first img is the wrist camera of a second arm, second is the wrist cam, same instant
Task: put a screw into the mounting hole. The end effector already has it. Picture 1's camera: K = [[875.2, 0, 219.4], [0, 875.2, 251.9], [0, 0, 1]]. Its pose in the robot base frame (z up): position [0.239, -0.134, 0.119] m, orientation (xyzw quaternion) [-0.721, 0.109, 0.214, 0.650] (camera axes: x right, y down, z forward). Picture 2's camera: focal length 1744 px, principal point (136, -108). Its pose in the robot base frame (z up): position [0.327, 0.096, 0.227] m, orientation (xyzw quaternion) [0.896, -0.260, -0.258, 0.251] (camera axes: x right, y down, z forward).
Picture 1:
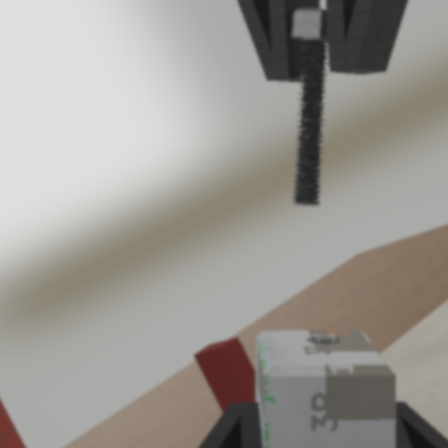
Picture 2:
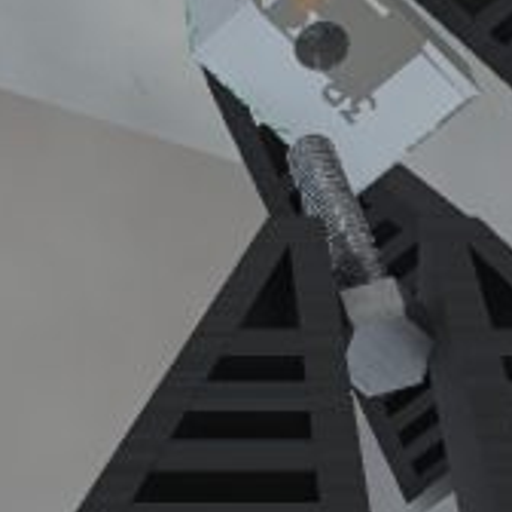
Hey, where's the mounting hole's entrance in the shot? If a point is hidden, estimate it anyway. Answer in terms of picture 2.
(322, 46)
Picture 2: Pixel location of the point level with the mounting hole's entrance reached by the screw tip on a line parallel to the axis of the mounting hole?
(285, 47)
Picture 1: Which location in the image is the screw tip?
(306, 204)
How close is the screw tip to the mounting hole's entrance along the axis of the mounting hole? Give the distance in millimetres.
22.7 mm
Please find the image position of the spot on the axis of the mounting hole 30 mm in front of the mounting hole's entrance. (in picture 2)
(363, 193)
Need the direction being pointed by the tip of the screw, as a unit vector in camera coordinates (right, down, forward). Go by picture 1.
[-0.04, 0.98, 0.18]
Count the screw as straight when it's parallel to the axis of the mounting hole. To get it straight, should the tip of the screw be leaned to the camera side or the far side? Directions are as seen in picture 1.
Lean it 3° to the camera side.
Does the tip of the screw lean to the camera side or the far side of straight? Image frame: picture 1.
It leans to the far side, by 3°.
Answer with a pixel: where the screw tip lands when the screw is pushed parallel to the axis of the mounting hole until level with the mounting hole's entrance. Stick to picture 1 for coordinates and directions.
(305, 336)
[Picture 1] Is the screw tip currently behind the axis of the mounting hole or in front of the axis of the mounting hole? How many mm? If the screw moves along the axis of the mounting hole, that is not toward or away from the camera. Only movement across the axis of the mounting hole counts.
behind, 2.4 mm
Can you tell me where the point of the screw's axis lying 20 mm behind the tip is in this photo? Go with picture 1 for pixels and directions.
(313, 83)
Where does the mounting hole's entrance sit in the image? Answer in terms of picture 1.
(324, 340)
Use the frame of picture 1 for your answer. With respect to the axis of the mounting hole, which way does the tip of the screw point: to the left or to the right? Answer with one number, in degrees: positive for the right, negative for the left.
-3
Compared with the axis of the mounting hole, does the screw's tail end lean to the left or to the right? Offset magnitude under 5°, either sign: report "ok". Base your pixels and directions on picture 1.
ok
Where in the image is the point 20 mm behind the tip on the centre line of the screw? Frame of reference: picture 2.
(356, 272)
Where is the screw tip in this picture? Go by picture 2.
(310, 154)
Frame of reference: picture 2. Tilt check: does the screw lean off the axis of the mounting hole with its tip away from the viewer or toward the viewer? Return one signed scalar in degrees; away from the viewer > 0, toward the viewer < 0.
-1
